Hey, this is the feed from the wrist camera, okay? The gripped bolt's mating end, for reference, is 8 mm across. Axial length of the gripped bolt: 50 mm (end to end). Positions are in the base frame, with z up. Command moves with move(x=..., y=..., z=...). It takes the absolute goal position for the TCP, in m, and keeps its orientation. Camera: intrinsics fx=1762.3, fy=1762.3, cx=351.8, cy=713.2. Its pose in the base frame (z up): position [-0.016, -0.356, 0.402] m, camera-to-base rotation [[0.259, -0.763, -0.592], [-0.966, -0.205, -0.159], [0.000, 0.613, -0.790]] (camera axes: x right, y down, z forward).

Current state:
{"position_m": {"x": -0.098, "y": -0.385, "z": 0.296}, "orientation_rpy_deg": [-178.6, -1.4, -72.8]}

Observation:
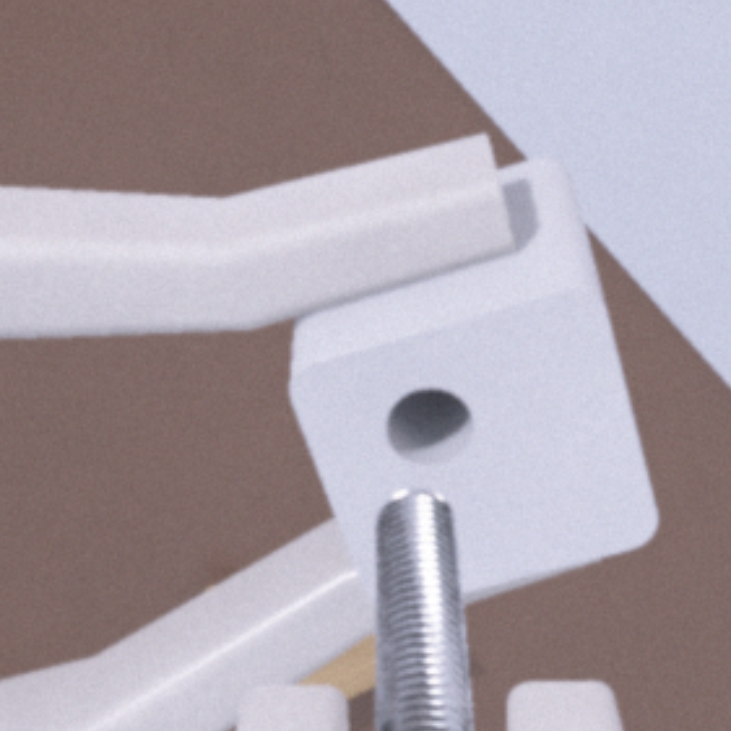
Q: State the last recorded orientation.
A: [-178.6, -1.4, -72.8]
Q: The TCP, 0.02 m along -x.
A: move(x=-0.118, y=-0.385, z=0.296)
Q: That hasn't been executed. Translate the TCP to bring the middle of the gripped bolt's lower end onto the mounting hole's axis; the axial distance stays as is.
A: move(x=-0.094, y=-0.386, z=0.296)
